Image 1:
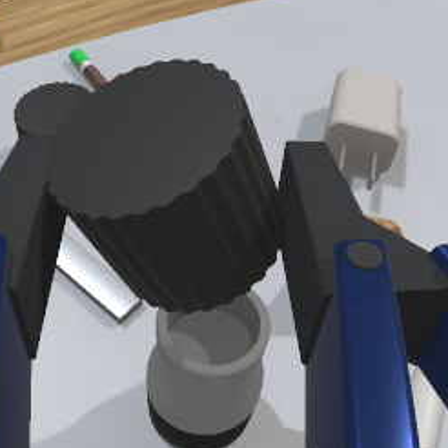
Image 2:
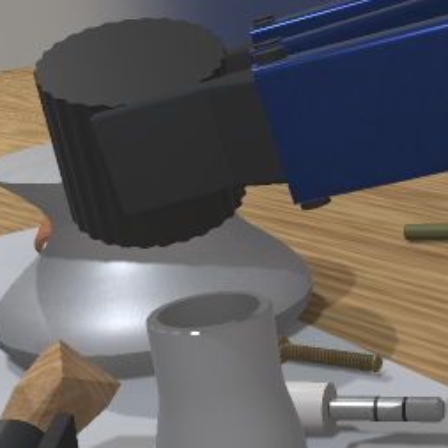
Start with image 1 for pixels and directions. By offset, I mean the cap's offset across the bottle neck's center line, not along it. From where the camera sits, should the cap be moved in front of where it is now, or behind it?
in front

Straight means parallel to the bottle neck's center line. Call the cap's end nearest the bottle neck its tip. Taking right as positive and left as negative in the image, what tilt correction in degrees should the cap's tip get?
-20.9°

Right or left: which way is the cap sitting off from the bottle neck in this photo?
left

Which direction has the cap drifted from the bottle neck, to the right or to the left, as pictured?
It has drifted to the left.

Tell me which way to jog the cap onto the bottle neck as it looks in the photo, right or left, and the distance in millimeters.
Right, 4.7 millimeters

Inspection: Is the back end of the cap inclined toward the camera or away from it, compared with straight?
The back end is inclined 3.2° toward the camera.

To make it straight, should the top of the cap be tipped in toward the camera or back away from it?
It should be tipped 3.2 degrees back away from the camera.
